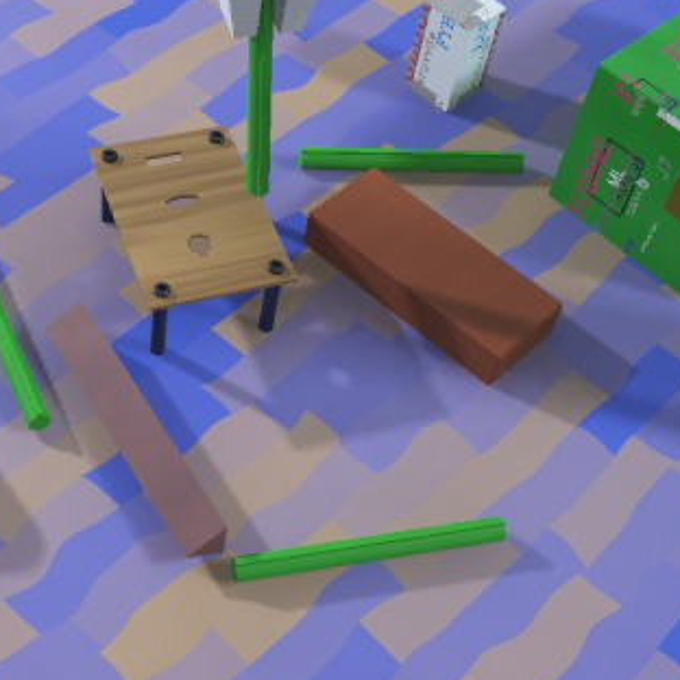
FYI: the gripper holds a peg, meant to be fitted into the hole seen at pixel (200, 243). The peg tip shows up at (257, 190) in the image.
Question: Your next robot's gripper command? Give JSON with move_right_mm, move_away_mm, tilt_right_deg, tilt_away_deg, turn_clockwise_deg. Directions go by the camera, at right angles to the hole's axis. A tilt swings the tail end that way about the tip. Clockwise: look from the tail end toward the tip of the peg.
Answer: {"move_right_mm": -16.1, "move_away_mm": -20.8, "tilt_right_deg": 6, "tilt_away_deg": -20, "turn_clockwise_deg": -4}
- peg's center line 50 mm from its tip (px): (260, 40)
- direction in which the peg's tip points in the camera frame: [0.01, 0.85, 0.53]
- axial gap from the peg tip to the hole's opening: 5.5 mm
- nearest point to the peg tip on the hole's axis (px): (201, 231)
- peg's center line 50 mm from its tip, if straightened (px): (275, 71)
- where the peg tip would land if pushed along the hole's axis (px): (255, 202)
